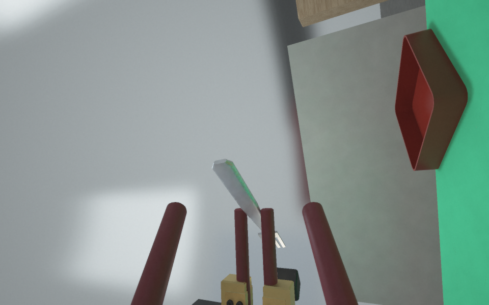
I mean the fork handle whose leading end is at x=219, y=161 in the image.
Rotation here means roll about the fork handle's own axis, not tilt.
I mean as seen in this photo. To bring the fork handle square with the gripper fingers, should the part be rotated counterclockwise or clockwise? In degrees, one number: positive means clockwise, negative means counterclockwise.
+9
